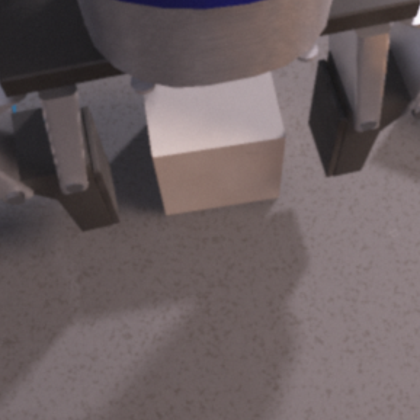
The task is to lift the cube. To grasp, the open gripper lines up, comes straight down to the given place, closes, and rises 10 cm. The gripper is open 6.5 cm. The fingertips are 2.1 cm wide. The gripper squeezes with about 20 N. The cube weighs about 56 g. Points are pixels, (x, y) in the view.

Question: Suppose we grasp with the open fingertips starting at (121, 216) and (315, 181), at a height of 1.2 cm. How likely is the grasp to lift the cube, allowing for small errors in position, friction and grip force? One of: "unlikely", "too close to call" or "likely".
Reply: likely
